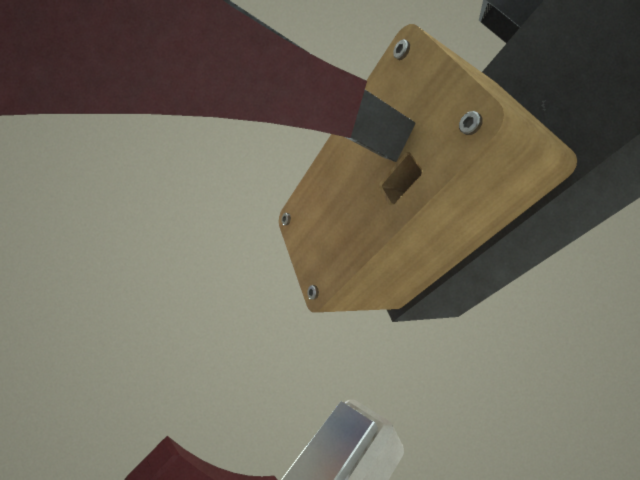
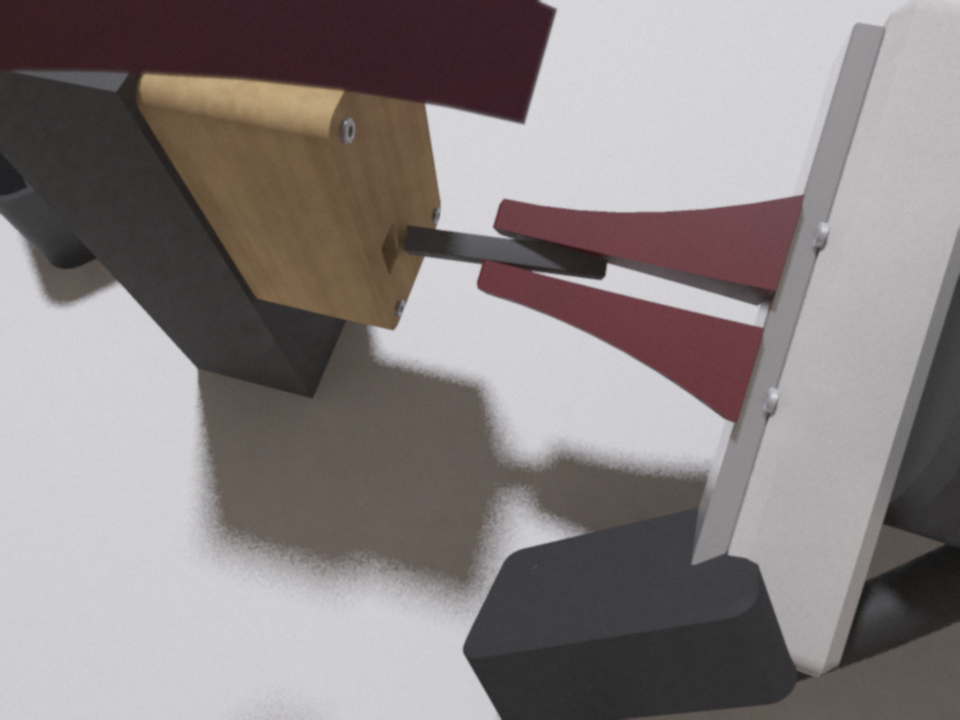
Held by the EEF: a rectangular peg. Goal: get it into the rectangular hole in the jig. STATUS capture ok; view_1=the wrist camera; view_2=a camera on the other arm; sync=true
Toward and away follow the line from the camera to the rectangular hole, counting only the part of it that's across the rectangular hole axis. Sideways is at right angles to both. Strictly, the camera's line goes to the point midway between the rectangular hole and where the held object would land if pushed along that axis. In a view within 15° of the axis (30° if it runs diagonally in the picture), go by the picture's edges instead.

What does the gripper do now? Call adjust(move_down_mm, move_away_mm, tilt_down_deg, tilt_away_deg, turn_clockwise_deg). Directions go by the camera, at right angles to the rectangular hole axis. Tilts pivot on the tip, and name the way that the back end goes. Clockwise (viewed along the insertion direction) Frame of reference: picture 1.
adjust(7.9, -3.8, 7, -5, 26)
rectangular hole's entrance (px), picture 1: [399, 179]
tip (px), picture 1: [398, 140]
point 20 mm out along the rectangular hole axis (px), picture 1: [331, 159]
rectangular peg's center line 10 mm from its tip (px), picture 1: [366, 121]
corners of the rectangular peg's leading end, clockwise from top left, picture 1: [400, 119], [416, 122], [396, 162], [381, 156]
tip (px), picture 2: [408, 240]
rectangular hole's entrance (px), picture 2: [390, 249]
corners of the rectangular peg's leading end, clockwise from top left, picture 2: [407, 224], [412, 232], [409, 255], [403, 249]
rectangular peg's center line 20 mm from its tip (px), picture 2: [492, 251]
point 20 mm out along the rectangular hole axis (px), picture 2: [476, 268]
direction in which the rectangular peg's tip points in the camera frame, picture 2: [-0.99, -0.14, 0.05]
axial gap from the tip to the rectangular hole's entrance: 0.001 m
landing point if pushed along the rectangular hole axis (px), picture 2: [404, 239]
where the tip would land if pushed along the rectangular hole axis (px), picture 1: [401, 141]
